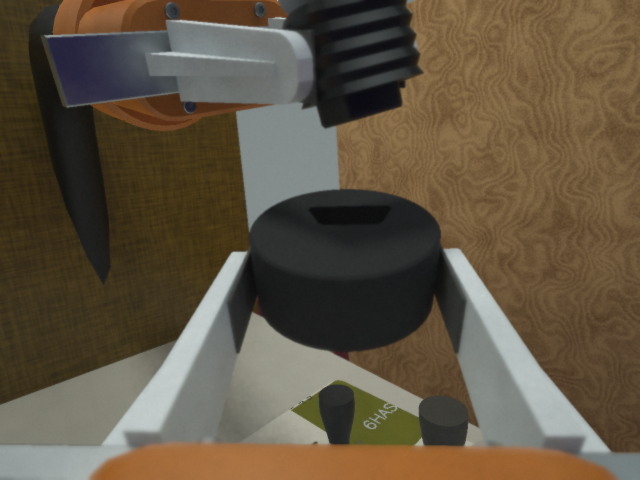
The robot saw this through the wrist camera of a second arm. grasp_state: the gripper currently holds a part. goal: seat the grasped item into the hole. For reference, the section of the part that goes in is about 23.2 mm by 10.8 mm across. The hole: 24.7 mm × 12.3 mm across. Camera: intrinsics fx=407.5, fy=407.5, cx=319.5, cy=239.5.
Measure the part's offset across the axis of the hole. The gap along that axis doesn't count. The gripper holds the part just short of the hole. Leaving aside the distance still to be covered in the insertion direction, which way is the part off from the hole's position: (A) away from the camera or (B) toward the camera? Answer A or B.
A

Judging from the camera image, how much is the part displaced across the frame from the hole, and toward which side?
4.9 mm toward the right

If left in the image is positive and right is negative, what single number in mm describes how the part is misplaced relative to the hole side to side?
-4.9 mm

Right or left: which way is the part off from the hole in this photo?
It's off to the right.

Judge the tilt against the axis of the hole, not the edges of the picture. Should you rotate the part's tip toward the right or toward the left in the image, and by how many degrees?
Toward the left, 14°

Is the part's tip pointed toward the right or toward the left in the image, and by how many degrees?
Toward the right, 14°

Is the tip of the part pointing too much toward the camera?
Yes
